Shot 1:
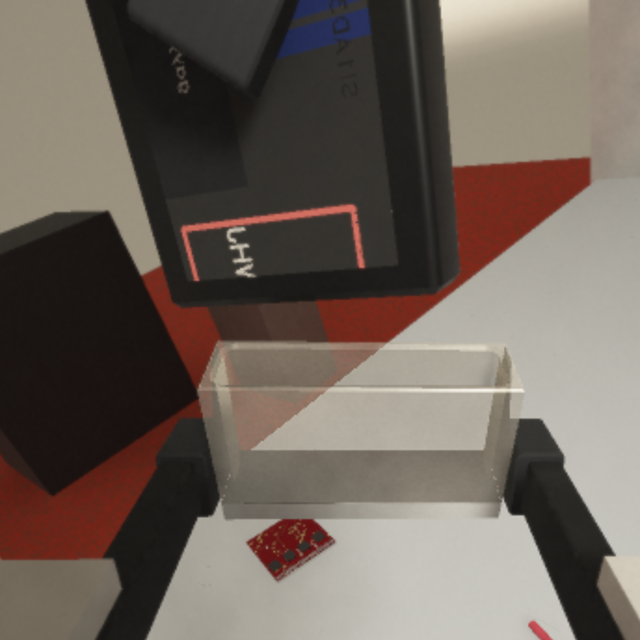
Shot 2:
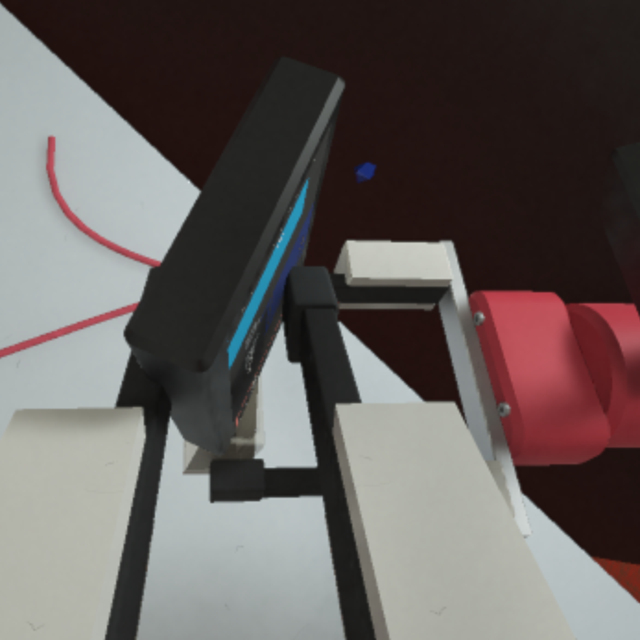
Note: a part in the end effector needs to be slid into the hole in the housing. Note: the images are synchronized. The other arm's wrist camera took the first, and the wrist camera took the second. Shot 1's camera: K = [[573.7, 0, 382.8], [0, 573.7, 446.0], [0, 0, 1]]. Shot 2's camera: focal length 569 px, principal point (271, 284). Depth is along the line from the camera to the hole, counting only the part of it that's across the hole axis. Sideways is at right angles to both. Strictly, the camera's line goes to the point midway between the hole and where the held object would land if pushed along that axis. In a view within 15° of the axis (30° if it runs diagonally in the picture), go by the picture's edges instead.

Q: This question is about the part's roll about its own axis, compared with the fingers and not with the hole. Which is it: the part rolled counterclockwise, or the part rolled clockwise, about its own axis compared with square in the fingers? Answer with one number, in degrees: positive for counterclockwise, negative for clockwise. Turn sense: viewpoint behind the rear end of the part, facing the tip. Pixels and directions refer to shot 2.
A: -24

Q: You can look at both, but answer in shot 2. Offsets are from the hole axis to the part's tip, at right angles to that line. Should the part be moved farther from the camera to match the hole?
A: Yes

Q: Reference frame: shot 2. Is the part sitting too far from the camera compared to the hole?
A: No

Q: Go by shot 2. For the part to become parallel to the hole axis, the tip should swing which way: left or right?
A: left

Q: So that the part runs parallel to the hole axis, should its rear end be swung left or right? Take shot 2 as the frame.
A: right

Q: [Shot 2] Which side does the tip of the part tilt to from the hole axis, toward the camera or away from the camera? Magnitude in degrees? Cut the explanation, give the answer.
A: away, 14 degrees

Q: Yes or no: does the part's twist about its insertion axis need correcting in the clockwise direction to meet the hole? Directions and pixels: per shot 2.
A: No

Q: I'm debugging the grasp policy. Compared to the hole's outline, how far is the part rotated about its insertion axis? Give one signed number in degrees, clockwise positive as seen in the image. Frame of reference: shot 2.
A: 24°
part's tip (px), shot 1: (308, 295)
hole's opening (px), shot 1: (362, 363)
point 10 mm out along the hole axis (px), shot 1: (362, 316)
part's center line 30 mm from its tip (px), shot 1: (272, 104)
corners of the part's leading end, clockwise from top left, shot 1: (179, 308), (212, 296), (453, 281), (435, 294)
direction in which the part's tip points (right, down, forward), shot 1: [0.13, 0.90, 0.42]
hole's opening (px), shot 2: (231, 346)
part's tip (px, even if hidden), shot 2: (243, 356)
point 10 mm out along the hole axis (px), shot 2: (239, 332)
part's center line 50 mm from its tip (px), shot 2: (245, 284)
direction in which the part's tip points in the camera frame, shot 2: [-0.05, 0.40, 0.91]
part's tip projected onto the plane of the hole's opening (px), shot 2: (232, 376)
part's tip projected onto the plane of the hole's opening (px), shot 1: (312, 363)
